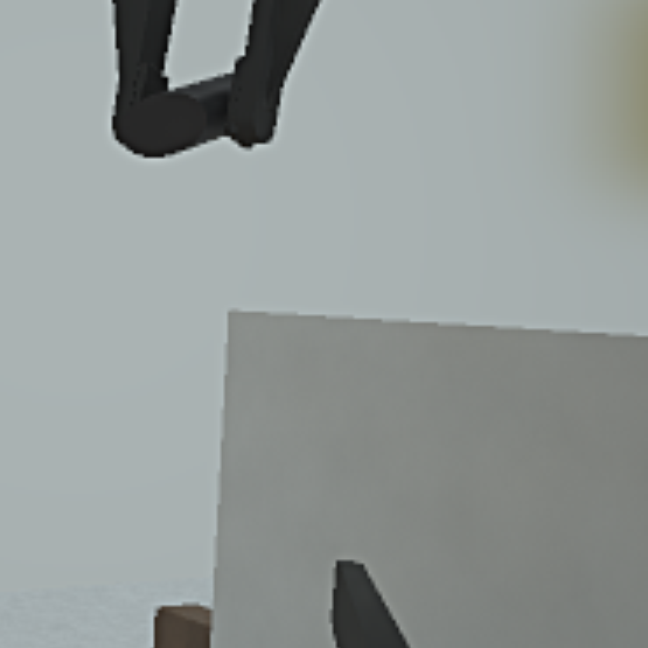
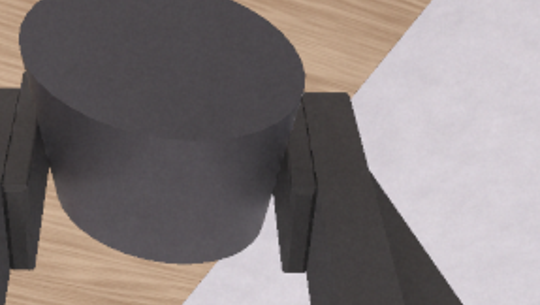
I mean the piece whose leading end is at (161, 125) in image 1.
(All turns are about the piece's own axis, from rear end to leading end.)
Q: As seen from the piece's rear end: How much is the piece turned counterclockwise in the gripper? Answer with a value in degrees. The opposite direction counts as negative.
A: -13.0

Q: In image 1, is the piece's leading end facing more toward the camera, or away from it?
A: Toward
